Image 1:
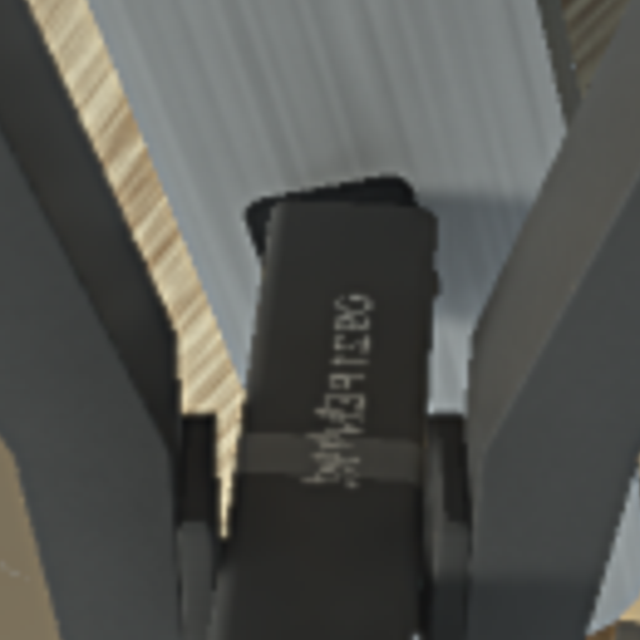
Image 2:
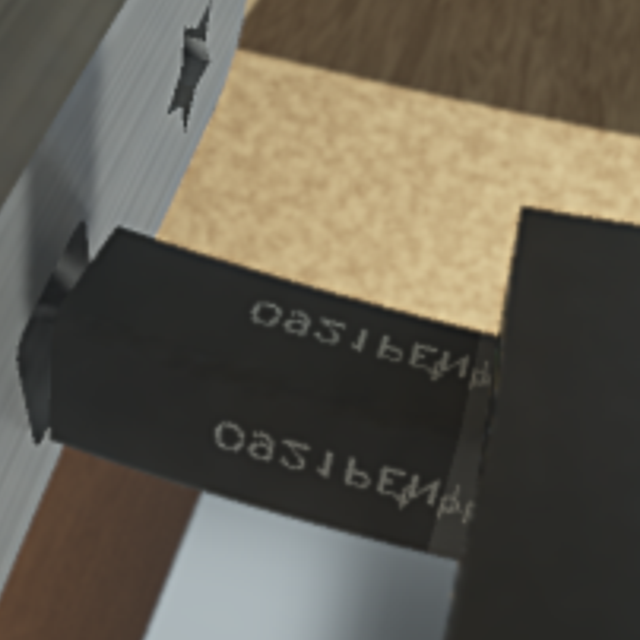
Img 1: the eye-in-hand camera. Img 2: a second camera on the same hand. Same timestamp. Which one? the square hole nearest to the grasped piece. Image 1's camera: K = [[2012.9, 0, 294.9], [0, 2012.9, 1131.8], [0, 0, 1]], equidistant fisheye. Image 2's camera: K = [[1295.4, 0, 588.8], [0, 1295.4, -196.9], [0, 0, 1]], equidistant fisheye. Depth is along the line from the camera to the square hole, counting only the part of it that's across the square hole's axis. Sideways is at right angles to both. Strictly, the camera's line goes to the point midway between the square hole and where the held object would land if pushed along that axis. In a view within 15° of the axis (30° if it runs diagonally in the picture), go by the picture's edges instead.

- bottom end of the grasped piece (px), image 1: (352, 268)
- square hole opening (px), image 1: (343, 252)
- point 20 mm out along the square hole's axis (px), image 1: (338, 414)
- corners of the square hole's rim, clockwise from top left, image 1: (237, 202), (408, 170), (445, 301), (284, 329)
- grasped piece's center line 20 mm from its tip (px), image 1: (337, 431)
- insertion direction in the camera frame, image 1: [0.04, -0.89, 0.46]
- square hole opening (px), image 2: (59, 334)
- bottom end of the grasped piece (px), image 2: (84, 332)
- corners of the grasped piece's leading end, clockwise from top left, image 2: (121, 218), (109, 348), (48, 449), (53, 314)
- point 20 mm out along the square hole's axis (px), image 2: (320, 406)
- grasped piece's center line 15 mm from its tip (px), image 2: (279, 395)
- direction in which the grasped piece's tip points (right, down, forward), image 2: [-0.97, -0.25, -0.01]
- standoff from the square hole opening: 1.9 mm
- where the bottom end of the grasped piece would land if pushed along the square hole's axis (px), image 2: (59, 325)
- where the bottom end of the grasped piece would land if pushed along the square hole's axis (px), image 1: (353, 254)

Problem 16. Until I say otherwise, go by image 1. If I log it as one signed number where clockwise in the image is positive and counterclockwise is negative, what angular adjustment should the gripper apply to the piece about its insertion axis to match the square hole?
-15°

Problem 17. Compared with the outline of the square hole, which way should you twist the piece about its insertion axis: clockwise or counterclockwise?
Twist it counterclockwise.

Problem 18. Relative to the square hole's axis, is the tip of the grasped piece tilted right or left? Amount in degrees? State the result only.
2° right

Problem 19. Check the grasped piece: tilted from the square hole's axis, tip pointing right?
yes

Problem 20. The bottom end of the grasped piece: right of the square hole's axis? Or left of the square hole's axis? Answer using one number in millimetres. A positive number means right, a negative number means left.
0.8

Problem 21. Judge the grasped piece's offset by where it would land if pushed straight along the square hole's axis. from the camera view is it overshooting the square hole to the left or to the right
to the right

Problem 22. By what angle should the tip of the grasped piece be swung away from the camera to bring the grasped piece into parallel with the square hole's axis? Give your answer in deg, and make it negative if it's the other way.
-1
